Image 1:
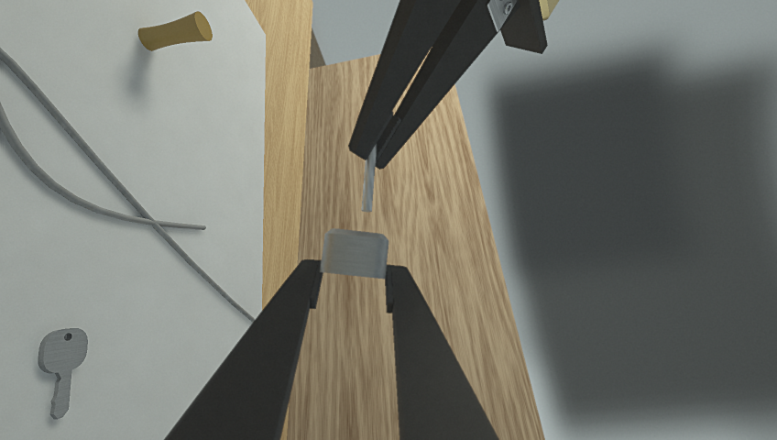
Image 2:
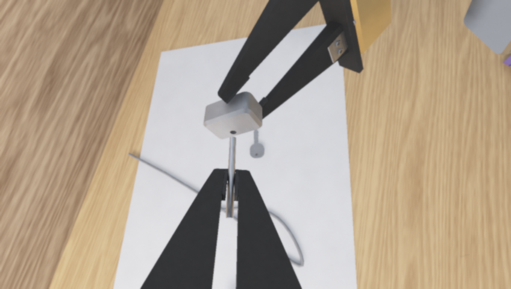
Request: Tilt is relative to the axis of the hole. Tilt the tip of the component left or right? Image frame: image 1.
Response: Left
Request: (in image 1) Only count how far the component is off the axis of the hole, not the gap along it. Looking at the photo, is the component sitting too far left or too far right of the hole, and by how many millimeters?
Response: Too far right, 7 mm
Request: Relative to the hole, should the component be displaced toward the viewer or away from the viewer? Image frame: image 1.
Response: Away from the viewer
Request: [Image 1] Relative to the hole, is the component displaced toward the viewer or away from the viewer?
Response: Toward the viewer
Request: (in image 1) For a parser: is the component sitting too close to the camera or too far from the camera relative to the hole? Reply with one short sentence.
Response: It is too close to the camera.
